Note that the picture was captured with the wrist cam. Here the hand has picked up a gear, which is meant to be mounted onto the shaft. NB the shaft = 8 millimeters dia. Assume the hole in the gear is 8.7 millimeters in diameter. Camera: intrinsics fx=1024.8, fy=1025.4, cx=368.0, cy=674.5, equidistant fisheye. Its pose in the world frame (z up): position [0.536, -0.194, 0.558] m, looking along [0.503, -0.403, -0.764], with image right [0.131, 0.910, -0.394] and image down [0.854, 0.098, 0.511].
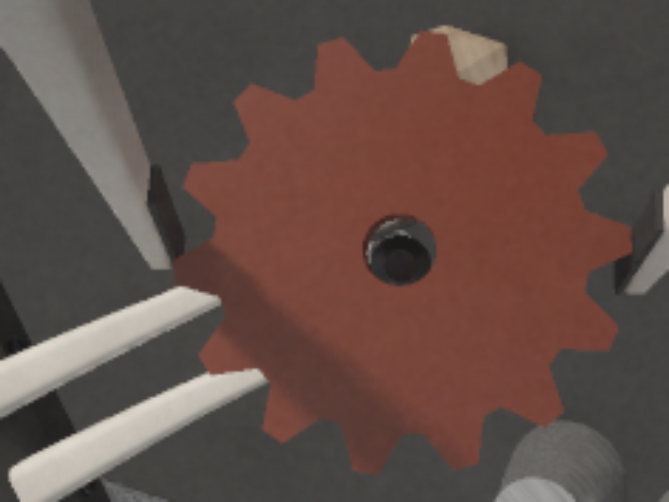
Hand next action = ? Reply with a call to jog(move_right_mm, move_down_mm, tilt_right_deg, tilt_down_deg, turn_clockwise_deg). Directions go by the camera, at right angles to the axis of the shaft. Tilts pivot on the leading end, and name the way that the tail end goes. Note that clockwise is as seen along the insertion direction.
jog(-0.1, 1.8, 5, 5, 0)
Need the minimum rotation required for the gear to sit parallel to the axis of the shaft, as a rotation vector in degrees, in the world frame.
[-4, 5, -3]
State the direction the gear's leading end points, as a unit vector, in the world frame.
[0.19, -0.33, -0.92]
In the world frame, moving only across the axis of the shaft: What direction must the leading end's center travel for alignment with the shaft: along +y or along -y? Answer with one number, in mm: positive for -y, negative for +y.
0
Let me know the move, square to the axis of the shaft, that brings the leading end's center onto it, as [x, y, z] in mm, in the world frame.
[1.8, -0.2, 0.3]
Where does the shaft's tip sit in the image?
(401, 266)
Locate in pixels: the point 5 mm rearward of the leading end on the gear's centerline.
(400, 250)
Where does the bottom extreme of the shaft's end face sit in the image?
(400, 282)
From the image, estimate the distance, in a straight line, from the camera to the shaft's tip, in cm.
13.4 cm
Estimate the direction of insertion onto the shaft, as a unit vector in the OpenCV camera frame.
[0.00, -0.43, 0.90]
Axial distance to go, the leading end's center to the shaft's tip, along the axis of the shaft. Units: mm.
Unclear from nearly end-on: probably 0 to 12 mm. A side view would help.
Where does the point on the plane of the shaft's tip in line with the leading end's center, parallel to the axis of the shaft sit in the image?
(401, 252)
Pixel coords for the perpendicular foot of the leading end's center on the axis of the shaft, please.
(401, 267)
